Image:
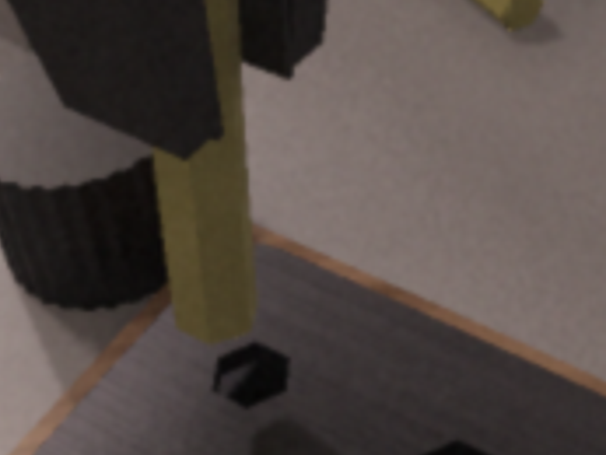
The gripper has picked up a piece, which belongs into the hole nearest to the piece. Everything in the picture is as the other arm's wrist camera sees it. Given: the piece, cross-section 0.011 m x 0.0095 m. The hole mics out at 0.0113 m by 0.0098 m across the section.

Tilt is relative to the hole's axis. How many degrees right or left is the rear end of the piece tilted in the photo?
4° right.

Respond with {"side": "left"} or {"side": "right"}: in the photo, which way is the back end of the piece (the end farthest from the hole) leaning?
{"side": "right"}

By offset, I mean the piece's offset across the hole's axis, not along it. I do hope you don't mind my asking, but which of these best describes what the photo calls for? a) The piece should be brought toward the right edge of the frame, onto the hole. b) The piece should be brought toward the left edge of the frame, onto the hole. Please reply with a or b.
a

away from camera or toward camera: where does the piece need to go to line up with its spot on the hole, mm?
toward camera, 3.1 mm

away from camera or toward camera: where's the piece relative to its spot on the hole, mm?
away from camera, 3.1 mm

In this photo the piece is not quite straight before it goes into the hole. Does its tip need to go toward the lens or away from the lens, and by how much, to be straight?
Away from the lens, 7°
